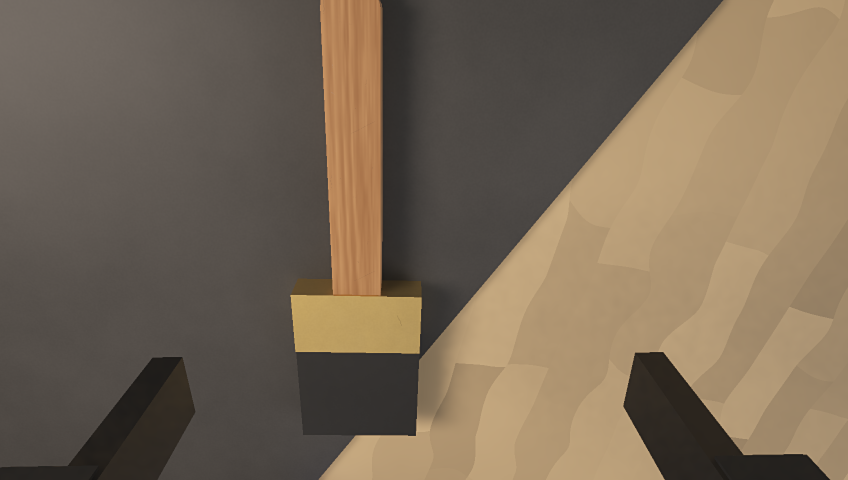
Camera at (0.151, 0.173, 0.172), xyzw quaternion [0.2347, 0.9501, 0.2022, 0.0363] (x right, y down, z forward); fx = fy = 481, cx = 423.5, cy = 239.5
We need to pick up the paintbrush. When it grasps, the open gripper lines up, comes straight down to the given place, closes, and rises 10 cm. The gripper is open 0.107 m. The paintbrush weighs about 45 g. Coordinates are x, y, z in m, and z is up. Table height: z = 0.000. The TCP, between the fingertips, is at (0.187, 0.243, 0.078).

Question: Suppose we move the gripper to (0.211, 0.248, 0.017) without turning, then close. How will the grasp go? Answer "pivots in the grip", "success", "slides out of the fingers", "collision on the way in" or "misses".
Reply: misses

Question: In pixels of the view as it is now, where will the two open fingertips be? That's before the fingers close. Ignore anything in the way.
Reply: (217, 307) and (504, 305)

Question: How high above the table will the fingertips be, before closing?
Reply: 0.017 m

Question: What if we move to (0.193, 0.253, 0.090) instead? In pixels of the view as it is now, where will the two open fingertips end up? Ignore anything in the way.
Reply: (179, 459) and (640, 452)

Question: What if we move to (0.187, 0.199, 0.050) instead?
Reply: (129, 194) and (534, 194)

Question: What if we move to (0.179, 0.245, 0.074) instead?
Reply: (229, 365) and (653, 361)

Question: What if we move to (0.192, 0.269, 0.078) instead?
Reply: (238, 460) and (639, 453)
